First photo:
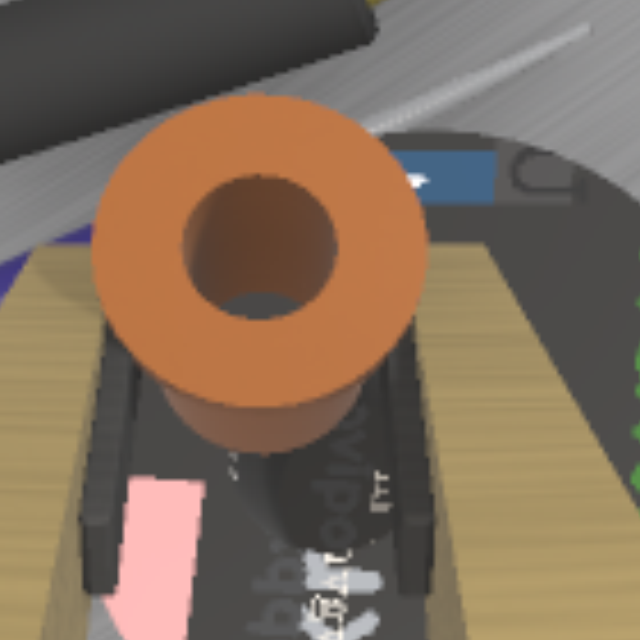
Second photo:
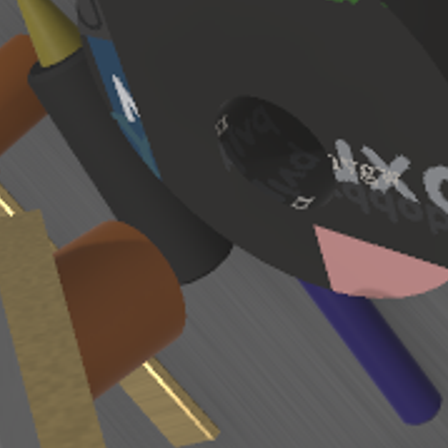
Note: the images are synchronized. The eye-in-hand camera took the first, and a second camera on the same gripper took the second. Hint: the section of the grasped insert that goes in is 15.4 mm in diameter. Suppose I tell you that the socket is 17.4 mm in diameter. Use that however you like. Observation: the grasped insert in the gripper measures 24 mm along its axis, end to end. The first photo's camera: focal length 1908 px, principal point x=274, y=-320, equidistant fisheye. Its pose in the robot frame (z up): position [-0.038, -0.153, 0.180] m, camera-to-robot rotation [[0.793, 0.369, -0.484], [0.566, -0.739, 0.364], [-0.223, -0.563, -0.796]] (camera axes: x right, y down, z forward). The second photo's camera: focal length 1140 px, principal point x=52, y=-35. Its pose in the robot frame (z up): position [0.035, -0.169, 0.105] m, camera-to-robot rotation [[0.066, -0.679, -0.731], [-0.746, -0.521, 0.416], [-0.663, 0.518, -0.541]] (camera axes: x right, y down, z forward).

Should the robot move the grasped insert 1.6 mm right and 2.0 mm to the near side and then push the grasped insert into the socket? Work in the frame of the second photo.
No. Tilt the grasped insert's back end 10° right and 8° to the far side, pivoting on its leading end. Then make that move, and push it straight in.
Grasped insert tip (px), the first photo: x=261, y=353
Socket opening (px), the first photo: x=331, y=453
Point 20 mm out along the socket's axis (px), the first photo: x=278, y=400
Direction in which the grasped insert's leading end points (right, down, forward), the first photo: [0.00, 0.59, 0.81]
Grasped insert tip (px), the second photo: x=135, y=282
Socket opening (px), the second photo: x=273, y=153
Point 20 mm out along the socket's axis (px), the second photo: x=176, y=258
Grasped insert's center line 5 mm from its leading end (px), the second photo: x=104, y=303
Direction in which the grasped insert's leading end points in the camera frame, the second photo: [0.74, -0.31, 0.59]
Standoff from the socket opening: 24.9 mm
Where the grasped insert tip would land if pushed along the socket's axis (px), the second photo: x=258, y=151
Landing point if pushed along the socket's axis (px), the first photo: x=329, y=425
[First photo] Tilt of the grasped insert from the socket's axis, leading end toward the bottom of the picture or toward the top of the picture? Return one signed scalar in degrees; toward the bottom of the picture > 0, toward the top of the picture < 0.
+1
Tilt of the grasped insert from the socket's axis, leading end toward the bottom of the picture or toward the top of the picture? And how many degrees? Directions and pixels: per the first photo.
Down, 1°
